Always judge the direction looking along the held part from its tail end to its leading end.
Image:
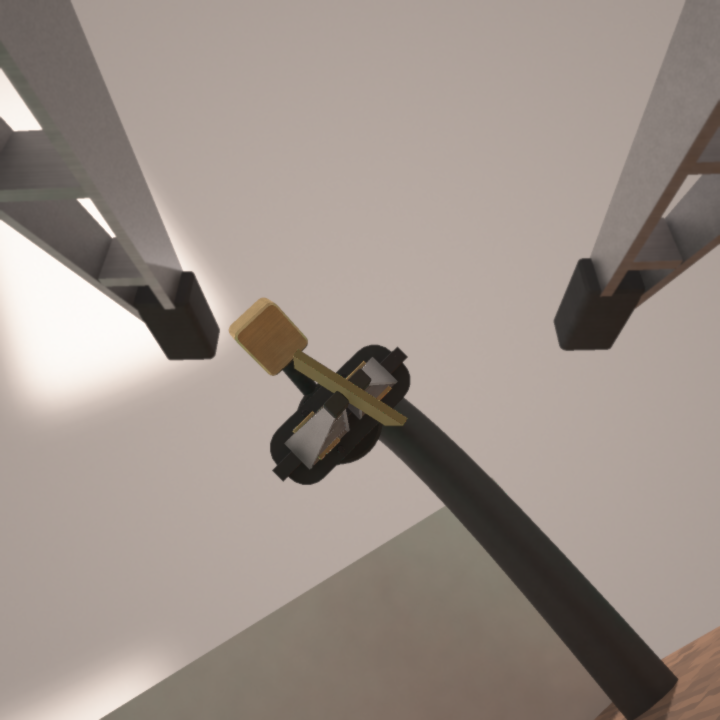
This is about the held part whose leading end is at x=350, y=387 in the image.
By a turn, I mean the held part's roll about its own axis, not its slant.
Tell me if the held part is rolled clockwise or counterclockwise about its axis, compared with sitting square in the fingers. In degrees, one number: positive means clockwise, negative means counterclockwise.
13.3

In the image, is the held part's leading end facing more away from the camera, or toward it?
toward
